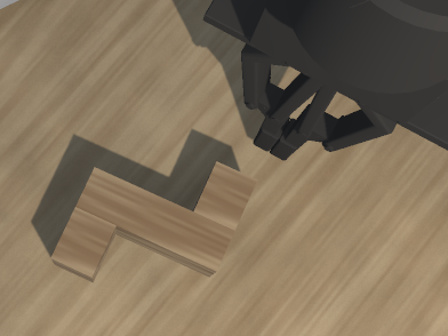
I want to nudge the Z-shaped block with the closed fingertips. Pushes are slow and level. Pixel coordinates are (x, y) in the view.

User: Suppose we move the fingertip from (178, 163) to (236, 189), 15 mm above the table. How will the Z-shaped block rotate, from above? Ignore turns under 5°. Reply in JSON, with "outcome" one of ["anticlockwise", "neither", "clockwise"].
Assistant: {"outcome": "clockwise"}

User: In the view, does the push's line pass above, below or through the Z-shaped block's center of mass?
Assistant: Above it

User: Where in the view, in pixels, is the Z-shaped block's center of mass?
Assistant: (153, 223)

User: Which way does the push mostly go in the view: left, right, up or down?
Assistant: right
